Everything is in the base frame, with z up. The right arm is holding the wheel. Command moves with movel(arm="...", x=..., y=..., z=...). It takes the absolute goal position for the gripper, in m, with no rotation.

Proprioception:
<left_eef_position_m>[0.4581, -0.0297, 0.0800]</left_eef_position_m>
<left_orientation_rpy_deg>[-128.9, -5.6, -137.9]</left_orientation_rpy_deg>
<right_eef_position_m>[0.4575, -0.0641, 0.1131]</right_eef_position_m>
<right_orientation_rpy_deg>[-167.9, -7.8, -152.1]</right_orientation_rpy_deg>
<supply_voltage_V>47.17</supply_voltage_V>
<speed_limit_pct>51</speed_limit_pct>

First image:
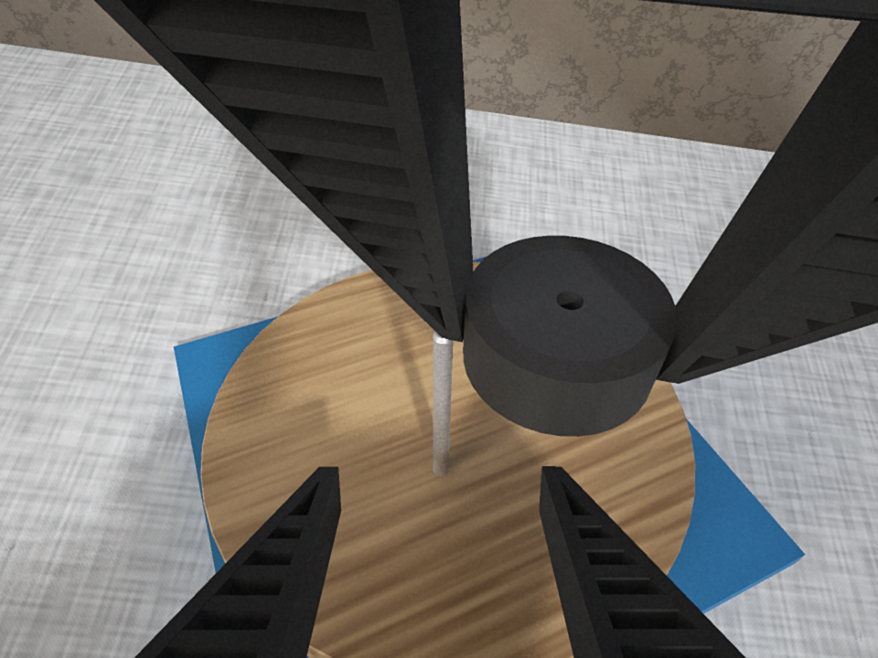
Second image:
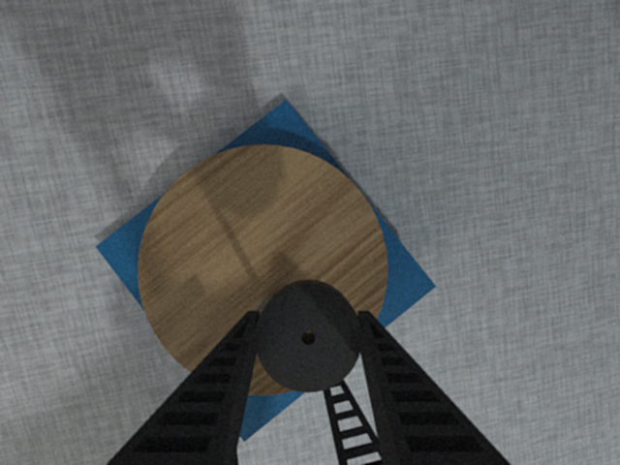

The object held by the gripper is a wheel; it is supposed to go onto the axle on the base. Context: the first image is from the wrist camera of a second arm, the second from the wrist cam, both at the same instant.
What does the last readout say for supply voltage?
47.17 V
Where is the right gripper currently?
[0.4575, -0.0641, 0.1131]
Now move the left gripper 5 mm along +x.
movel(arm="left", x=0.4631, y=-0.0297, z=0.0800)
